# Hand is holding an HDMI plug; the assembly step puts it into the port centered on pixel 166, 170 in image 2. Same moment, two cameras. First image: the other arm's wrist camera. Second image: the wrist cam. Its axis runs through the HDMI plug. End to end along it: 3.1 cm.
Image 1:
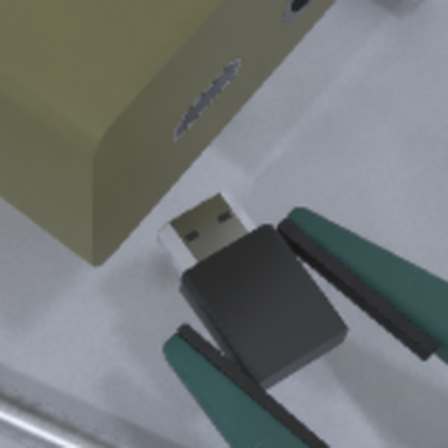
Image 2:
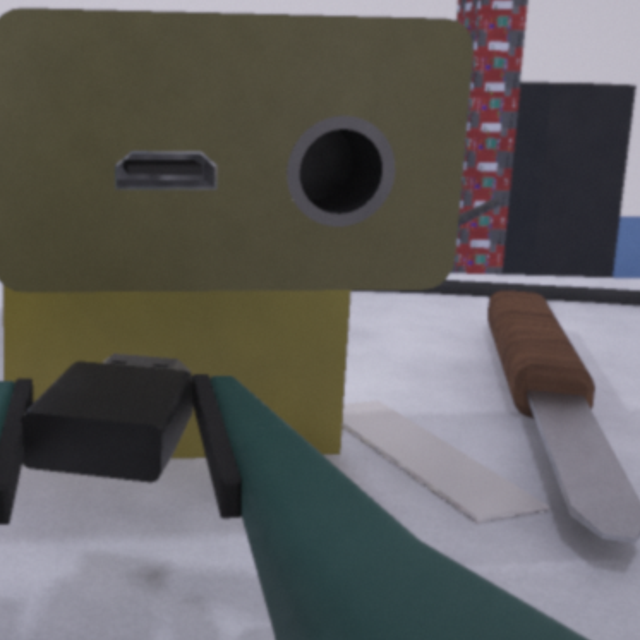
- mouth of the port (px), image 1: (207, 97)
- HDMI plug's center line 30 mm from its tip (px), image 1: (299, 359)
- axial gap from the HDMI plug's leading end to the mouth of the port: 2.3 mm
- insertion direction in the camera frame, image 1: [-0.78, -0.60, 0.18]
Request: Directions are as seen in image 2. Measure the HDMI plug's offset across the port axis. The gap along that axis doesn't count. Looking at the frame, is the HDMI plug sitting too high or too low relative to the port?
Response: Too low
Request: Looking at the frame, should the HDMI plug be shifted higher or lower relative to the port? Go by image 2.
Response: Higher
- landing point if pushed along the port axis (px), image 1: (181, 204)
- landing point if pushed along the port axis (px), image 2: (143, 365)
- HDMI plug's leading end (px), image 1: (192, 212)
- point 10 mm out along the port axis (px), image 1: (264, 138)
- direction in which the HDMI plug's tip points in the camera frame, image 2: [0.22, -0.15, 0.96]
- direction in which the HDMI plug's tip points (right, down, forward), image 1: [-0.54, -0.80, 0.27]
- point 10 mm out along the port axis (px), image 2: (176, 179)
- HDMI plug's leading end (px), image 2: (145, 370)
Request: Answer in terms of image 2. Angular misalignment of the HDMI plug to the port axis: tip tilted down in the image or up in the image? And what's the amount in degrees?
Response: down, 2 deg
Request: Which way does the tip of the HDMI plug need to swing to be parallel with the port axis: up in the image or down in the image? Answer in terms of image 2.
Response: up
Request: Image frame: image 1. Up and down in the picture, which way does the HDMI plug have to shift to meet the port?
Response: Up
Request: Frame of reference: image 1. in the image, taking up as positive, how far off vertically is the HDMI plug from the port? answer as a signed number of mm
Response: -15.0 mm
